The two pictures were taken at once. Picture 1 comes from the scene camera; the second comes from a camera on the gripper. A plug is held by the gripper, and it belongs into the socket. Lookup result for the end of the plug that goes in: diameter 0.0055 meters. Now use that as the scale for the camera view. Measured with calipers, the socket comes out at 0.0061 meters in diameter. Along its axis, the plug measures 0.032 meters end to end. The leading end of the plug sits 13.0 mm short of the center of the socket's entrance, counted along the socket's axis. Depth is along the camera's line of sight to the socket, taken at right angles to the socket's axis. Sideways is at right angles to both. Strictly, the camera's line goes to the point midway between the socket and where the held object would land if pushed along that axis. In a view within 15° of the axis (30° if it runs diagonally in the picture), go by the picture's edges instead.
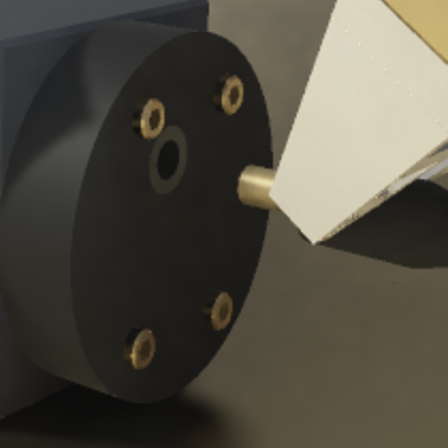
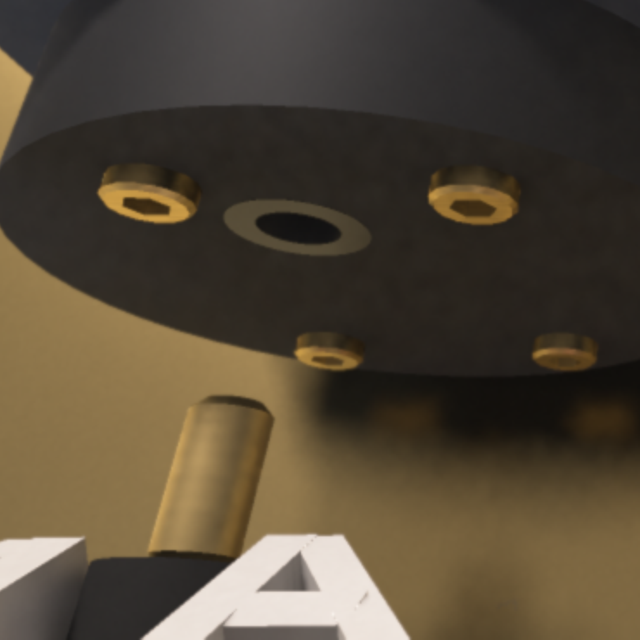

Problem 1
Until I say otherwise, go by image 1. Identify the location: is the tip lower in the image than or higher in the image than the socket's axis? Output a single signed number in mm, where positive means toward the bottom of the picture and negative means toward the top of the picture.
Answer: 0.9

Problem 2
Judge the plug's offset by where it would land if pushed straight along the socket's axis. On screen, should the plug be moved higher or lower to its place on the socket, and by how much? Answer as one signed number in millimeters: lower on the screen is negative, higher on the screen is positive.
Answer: +0.9 mm

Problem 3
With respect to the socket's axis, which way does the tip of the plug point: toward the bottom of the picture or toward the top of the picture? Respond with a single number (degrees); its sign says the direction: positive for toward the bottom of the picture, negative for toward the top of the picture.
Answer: 0

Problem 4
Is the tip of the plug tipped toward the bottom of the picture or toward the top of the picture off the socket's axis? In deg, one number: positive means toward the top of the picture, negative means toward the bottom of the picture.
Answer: 0

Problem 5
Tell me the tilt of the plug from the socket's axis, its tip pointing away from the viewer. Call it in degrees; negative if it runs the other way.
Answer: 1

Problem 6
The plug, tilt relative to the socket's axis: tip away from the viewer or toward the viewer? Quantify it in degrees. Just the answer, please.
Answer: Away, 1°

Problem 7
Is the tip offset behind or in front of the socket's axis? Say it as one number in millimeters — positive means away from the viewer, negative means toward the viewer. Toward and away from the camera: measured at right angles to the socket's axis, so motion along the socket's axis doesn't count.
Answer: -1.5
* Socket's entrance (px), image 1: (168,160)
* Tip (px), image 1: (243,183)
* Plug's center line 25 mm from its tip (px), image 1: (419,224)
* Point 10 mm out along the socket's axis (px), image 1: (229,173)
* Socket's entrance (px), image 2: (298,228)
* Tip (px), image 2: (235,402)
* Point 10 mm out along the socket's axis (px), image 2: (267,358)
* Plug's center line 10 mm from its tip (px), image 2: (194,554)
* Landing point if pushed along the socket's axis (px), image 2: (278,230)
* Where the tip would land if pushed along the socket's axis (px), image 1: (161,164)
